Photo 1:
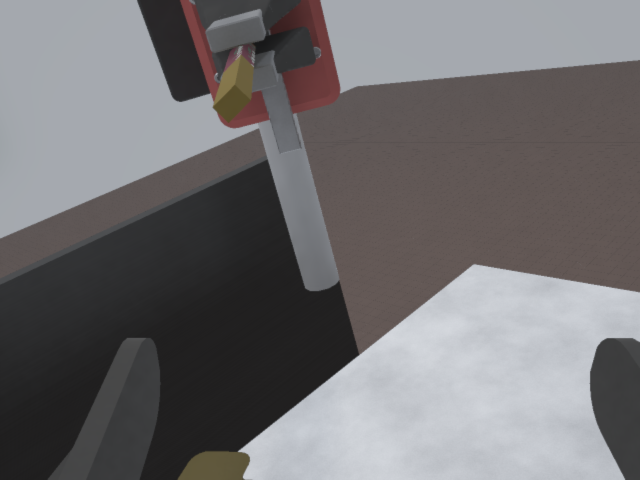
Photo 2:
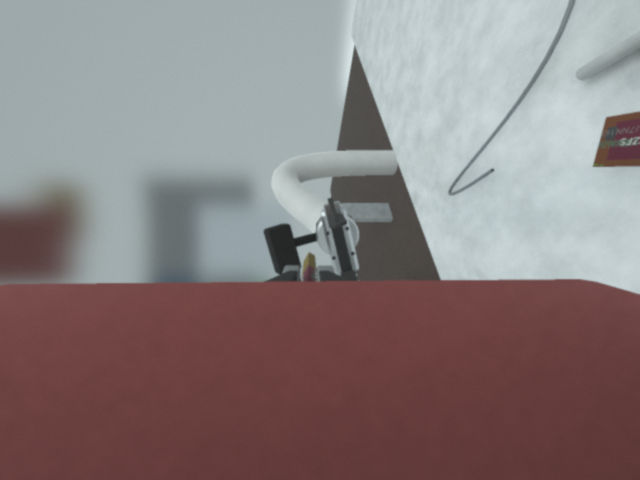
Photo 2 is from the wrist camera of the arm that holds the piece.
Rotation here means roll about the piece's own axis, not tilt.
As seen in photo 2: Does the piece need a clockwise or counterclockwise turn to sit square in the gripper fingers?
counterclockwise
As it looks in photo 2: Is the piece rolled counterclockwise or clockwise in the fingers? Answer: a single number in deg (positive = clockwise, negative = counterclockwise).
+29
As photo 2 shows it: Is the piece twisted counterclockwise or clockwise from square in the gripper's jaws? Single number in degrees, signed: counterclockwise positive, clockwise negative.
-29
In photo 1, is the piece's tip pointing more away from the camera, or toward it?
toward
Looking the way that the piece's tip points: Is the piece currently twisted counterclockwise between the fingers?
no
